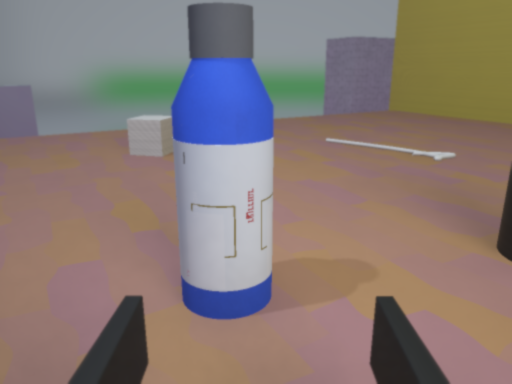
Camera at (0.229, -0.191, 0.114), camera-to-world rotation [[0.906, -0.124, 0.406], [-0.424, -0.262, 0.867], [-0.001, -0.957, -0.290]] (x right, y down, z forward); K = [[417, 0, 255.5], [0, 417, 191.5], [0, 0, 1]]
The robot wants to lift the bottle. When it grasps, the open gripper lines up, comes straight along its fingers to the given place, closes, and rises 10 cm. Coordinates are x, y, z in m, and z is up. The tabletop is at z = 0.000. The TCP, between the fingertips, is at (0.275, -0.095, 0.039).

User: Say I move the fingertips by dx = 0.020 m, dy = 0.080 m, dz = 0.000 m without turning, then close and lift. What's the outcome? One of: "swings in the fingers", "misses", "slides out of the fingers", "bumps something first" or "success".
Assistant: success

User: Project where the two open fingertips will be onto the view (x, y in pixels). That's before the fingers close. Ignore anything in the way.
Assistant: (155, 228) and (295, 229)

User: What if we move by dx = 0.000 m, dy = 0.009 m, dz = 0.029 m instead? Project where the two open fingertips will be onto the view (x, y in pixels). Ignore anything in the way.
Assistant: (131, 227) and (359, 228)

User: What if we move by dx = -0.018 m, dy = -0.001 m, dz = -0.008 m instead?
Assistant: (82, 372) and (320, 373)
